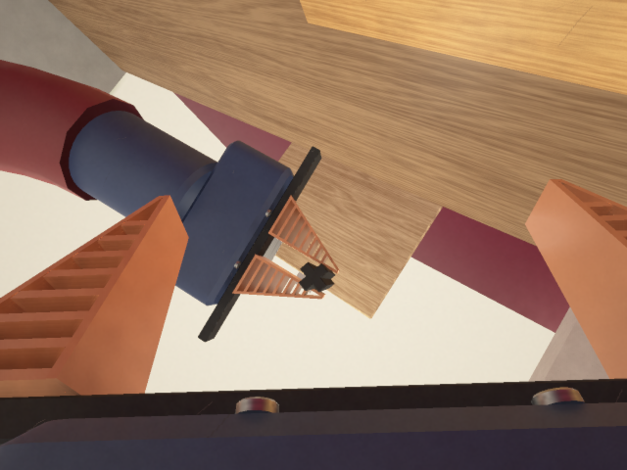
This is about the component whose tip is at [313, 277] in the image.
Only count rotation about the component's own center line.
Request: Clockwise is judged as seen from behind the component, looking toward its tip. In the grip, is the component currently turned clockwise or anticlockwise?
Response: Anticlockwise
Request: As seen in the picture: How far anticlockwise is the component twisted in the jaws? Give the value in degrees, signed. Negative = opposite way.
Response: -19.8
